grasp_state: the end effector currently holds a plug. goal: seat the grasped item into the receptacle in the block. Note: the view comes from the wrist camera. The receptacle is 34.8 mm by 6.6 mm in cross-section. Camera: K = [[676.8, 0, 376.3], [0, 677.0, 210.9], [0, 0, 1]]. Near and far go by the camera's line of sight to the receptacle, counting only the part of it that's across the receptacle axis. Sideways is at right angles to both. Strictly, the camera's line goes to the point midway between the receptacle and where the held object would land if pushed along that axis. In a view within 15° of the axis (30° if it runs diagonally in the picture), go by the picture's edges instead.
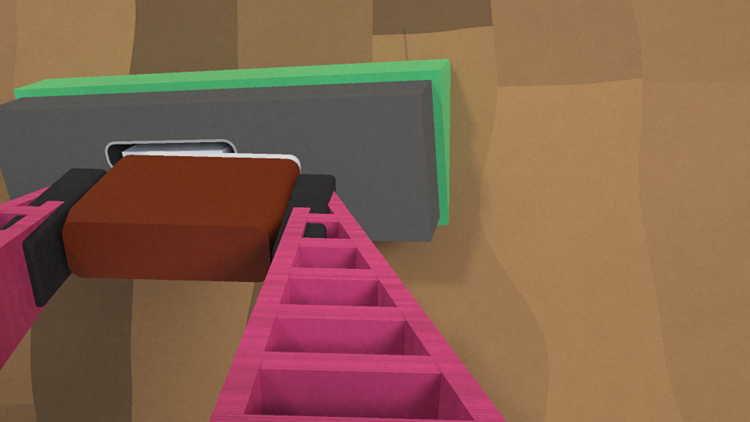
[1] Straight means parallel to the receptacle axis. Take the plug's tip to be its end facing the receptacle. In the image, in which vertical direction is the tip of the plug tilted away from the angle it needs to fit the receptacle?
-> Up

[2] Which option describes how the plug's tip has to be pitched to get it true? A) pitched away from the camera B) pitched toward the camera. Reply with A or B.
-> B

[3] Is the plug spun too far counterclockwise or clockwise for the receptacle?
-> Clockwise

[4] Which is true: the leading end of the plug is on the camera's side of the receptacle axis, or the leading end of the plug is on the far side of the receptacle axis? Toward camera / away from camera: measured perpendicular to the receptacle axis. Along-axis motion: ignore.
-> camera's side

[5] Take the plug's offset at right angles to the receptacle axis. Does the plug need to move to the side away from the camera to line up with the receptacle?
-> Yes
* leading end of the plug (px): (221, 166)
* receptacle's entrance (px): (170, 155)
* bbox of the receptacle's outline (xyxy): [107, 141, 235, 169]
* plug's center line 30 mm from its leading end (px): (182, 227)
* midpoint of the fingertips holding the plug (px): (204, 198)
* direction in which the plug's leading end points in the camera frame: [0.02, -0.42, 0.91]
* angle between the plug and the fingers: 0°
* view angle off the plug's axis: 25°
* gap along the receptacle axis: 15.3 mm
